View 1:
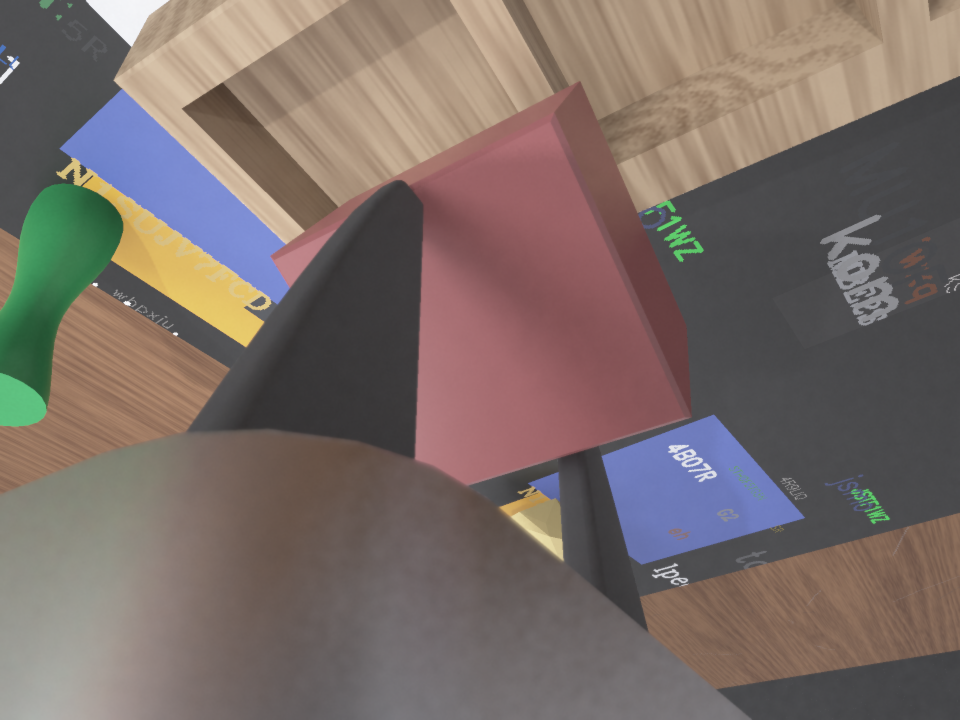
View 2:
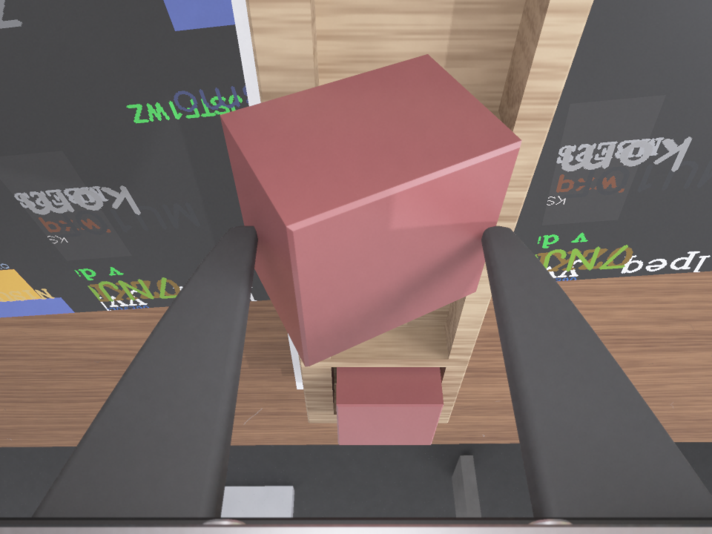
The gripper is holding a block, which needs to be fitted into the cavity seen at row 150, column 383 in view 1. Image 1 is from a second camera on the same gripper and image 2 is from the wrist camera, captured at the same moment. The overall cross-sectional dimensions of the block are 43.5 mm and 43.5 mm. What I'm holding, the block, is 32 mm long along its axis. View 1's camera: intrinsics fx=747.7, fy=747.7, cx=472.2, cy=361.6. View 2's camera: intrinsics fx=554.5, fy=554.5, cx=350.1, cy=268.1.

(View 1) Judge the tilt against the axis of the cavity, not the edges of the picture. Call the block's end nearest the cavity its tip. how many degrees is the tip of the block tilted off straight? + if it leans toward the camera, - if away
-23°
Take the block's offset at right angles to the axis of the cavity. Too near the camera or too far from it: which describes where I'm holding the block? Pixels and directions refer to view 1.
Too far from it.
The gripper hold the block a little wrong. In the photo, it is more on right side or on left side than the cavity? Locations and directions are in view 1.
Right side
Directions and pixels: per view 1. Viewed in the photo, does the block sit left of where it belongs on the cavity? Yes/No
No
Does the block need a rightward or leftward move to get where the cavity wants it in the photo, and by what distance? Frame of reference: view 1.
Leftward, 23.6 mm
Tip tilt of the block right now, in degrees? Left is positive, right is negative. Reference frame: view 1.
-14°
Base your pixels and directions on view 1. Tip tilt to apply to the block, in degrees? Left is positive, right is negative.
+14°
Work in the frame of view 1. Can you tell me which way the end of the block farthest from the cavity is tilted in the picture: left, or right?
Left
